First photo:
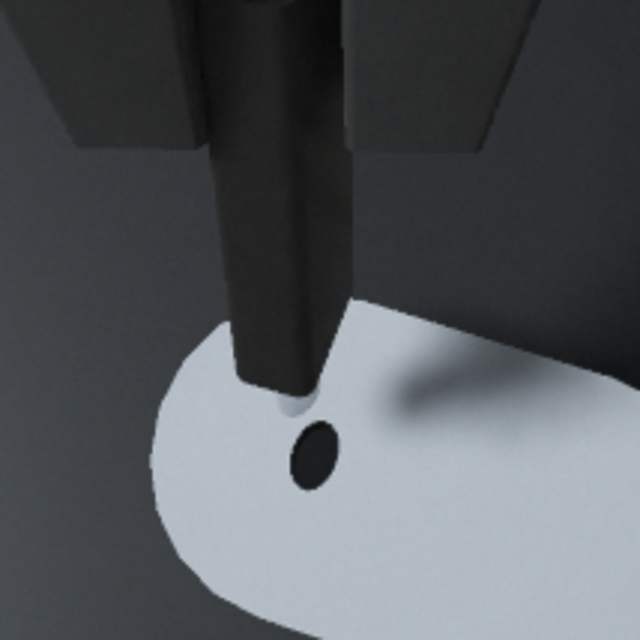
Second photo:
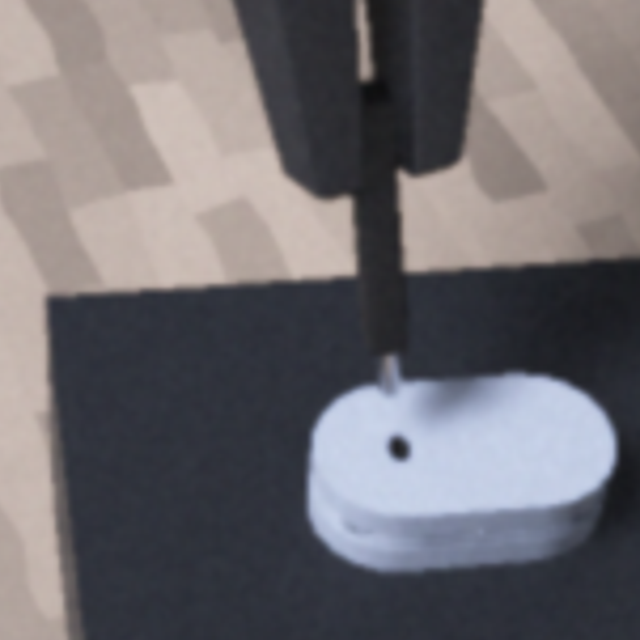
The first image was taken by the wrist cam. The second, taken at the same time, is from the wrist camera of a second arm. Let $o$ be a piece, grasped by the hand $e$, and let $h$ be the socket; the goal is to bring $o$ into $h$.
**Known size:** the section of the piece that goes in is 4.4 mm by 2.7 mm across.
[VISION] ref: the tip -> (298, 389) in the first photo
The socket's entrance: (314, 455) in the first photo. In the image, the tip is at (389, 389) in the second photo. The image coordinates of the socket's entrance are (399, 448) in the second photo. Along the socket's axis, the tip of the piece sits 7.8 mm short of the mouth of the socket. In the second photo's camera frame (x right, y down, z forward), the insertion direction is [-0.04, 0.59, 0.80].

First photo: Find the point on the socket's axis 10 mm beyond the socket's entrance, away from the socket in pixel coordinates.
(305, 436)
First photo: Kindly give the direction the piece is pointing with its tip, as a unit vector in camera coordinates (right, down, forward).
[0.07, 0.55, 0.83]
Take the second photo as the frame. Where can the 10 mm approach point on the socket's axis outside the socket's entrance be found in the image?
(407, 394)
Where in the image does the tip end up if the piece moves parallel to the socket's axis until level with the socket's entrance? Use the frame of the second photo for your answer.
(383, 431)
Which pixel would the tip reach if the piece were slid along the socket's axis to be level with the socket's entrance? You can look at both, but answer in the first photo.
(306, 407)
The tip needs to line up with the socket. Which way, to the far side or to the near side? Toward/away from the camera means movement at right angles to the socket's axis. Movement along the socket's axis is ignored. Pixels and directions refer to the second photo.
near side
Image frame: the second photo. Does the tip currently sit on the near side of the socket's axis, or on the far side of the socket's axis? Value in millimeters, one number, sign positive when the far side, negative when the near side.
2
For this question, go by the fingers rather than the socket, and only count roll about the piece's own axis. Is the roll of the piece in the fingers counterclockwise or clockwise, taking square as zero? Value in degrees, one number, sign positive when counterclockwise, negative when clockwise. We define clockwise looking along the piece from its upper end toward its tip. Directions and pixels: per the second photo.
-16
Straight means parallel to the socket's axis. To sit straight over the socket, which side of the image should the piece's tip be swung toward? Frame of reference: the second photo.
Left
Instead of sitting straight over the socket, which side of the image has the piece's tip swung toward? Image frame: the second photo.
Right
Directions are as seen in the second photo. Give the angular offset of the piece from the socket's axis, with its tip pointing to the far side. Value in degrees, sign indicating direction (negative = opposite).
-19
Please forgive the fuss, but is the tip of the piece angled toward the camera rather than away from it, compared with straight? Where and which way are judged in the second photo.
Yes
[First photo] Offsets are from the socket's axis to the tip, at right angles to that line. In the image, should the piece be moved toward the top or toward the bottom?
Bottom
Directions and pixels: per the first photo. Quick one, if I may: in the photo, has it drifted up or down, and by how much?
Up, 3 mm
